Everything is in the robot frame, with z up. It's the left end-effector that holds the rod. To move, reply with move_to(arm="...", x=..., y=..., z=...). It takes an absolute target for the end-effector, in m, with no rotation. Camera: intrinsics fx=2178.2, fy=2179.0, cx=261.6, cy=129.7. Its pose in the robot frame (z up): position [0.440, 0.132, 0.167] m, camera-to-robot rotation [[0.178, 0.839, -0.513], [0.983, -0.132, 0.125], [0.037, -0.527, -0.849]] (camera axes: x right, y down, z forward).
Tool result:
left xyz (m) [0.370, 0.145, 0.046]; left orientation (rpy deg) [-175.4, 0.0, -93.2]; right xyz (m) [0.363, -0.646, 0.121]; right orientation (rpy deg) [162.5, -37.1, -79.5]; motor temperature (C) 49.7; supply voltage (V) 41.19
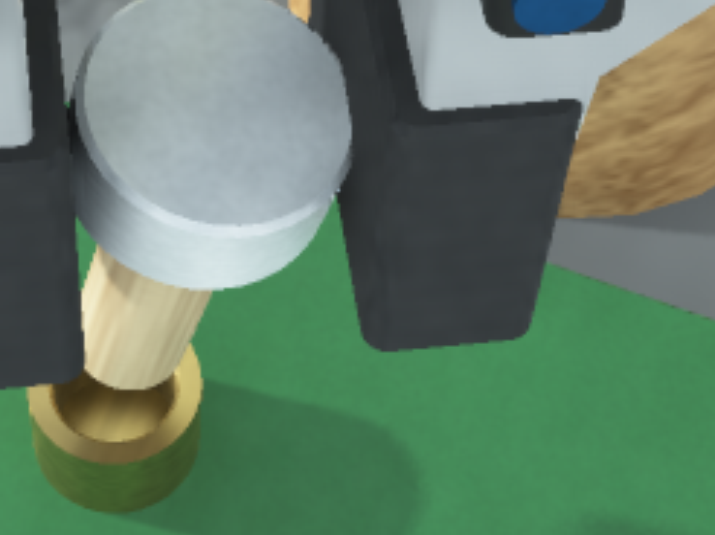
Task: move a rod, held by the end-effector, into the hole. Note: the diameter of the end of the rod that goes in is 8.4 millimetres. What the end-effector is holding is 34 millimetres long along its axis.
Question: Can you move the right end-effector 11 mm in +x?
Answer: move_to(arm="right", x=0.374, y=-0.646, z=0.121)

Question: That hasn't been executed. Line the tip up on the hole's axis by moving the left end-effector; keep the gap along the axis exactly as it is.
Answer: move_to(arm="left", x=0.369, y=0.144, z=0.046)
